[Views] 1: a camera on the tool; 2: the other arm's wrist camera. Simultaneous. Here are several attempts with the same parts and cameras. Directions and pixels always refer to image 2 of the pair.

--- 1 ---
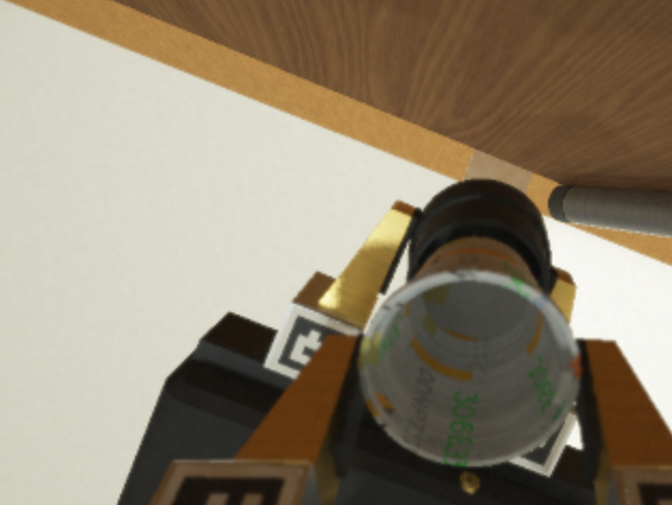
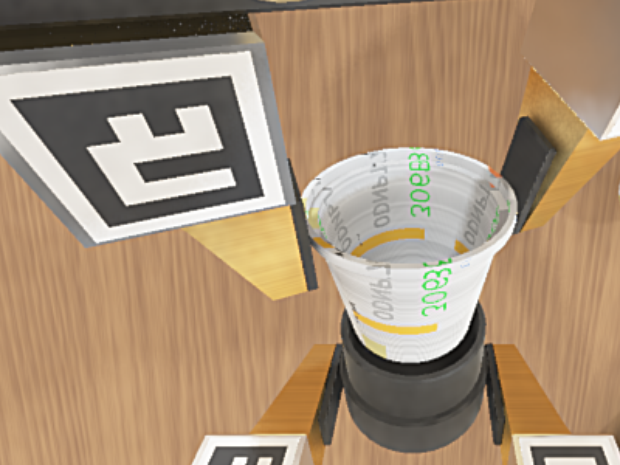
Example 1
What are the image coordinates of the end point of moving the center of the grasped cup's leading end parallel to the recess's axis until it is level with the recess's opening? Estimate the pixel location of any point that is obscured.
(411, 318)

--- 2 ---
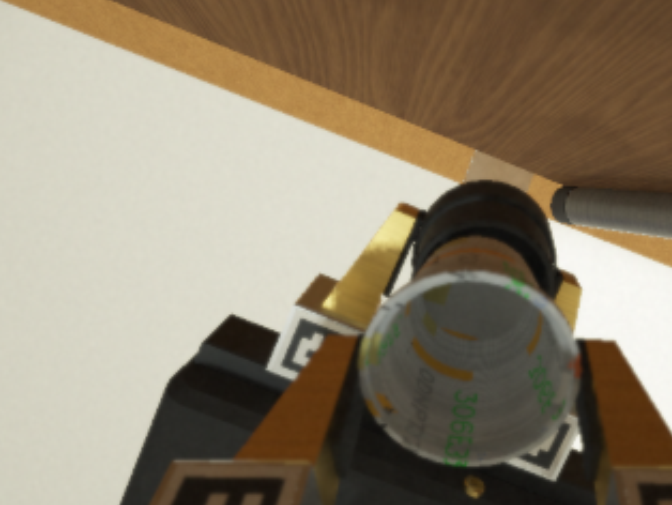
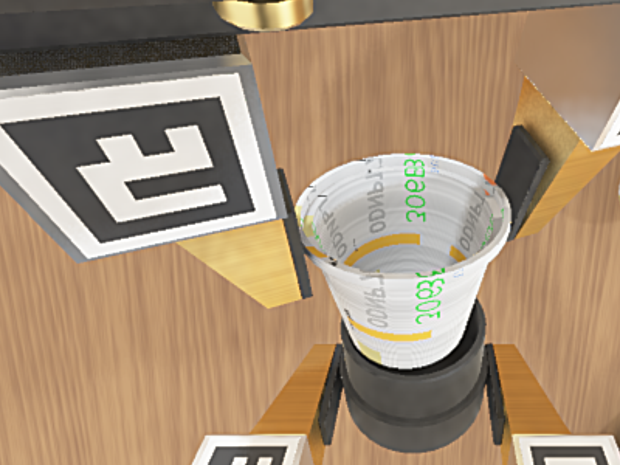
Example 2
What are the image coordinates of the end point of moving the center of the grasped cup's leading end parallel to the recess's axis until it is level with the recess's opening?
(407, 319)
